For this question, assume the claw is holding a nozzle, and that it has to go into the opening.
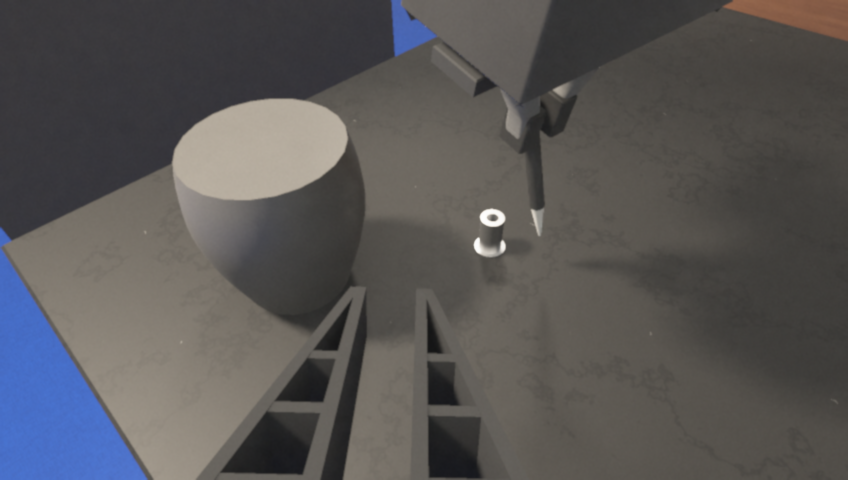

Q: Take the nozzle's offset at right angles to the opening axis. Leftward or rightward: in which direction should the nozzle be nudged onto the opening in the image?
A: Leftward

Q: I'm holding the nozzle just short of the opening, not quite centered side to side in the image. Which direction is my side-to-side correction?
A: Leftward.

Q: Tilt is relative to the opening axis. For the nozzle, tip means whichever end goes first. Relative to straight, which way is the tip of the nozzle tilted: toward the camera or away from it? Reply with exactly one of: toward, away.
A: away

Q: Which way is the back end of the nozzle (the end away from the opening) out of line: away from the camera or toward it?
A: Toward it

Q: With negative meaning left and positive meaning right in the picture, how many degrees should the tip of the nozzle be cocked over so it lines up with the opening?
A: -11°

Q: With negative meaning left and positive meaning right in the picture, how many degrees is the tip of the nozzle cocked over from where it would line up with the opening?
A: 11°

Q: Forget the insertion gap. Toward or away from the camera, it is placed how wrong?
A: Too much toward the camera

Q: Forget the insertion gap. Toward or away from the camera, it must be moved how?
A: Away from the camera
